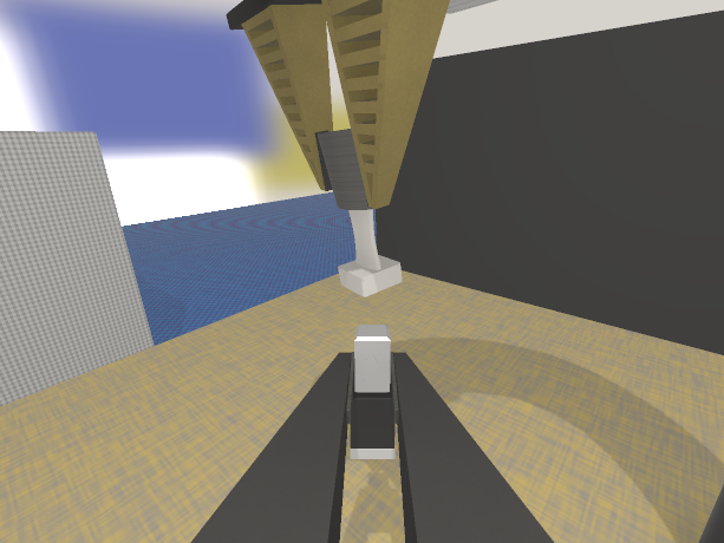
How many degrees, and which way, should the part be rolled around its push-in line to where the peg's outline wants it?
34° clockwise.

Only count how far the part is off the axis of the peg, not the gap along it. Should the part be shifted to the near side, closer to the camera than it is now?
Yes

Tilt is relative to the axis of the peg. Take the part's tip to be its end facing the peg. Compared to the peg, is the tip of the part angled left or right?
Right.

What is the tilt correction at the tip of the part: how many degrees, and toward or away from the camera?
7° toward the camera

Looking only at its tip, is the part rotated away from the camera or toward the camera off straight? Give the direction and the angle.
Away from the camera, 7°
